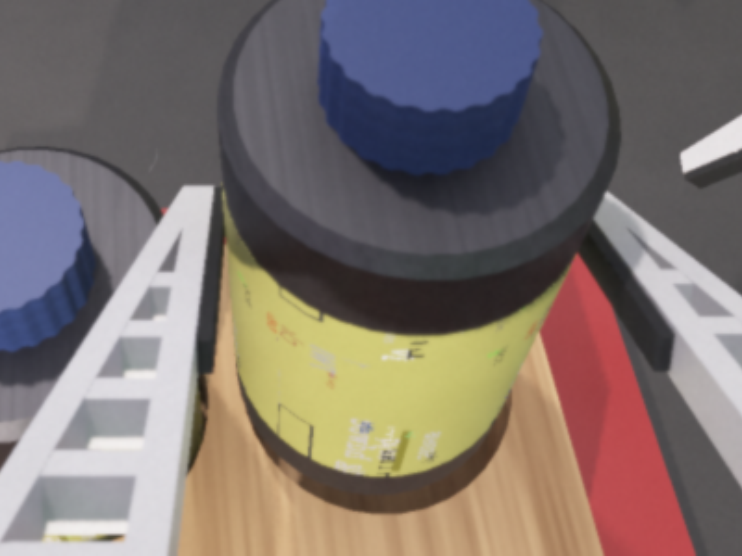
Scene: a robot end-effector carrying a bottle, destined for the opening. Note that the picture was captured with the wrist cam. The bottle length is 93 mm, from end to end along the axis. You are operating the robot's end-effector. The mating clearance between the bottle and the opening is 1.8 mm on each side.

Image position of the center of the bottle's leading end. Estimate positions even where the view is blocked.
[368, 363]

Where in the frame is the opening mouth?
[375, 375]

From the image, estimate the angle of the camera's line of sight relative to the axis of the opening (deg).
22.7 degrees

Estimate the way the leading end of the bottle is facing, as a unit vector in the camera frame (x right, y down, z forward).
[0.01, 0.60, 0.80]

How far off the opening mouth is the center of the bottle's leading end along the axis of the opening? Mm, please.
11 mm

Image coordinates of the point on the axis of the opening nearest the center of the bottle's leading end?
[380, 351]

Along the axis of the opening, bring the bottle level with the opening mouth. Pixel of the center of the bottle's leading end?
[363, 386]

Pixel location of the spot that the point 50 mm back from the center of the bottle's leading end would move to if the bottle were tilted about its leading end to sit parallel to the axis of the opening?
[394, 225]

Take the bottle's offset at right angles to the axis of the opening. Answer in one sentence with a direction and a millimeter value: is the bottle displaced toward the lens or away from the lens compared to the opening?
It is displaced 3 mm toward the lens.

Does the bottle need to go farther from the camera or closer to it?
Farther from the camera, by 3 mm.

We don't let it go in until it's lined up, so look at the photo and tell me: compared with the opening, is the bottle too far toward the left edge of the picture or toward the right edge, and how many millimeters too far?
Toward the left edge, 2 mm

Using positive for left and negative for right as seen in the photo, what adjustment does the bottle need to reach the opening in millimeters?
-2 mm

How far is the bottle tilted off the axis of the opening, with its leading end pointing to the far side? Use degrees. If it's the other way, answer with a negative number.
-0.2
